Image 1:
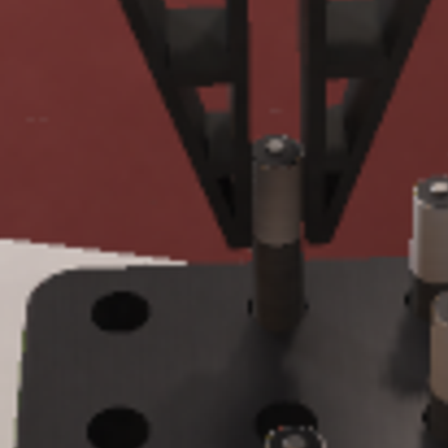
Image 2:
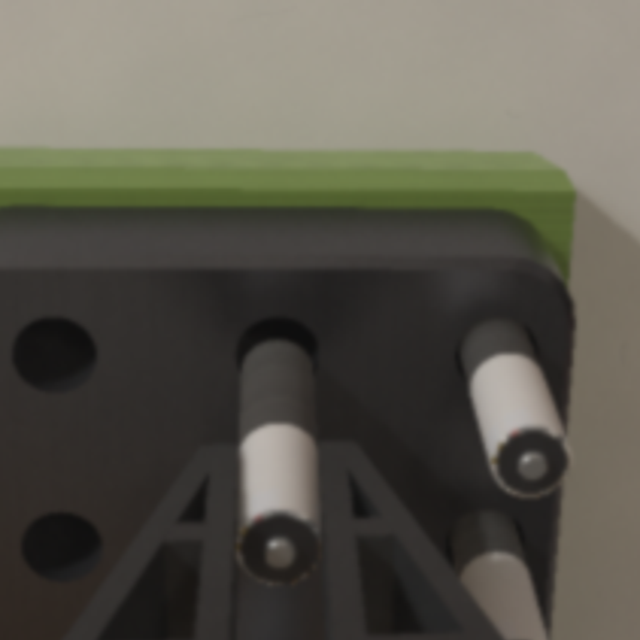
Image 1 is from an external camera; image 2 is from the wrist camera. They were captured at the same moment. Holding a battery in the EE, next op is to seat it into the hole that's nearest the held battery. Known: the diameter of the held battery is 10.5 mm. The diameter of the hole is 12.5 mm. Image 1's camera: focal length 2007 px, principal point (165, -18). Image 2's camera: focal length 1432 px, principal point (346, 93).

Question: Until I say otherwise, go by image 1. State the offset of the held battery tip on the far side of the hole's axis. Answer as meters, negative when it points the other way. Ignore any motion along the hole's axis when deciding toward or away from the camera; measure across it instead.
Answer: -0.0026

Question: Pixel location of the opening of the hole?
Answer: (277, 306)

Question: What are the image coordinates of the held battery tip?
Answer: (278, 315)

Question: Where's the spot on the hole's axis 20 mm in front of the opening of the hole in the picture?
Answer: (276, 234)

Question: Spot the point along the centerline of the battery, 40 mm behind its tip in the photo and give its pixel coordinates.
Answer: (275, 166)

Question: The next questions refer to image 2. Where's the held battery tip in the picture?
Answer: (277, 371)

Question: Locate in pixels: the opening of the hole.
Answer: (277, 354)

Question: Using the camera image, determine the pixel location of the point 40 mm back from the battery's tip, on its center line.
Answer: (279, 529)

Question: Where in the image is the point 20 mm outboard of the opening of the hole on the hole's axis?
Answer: (278, 425)

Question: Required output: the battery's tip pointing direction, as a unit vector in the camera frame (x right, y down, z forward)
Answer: [-0.05, -0.30, 0.95]

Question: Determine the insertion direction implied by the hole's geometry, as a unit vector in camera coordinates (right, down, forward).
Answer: [-0.05, -0.30, 0.95]

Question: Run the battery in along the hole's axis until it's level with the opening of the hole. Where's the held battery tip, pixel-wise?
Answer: (277, 370)

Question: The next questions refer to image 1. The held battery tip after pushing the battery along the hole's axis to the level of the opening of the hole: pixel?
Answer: (278, 315)

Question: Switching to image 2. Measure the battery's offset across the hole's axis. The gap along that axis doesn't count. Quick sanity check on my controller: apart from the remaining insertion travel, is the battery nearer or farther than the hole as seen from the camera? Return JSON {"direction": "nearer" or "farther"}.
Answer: {"direction": "farther"}

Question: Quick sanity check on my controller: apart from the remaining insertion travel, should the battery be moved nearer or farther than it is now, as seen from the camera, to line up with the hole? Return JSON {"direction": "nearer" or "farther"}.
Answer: {"direction": "nearer"}
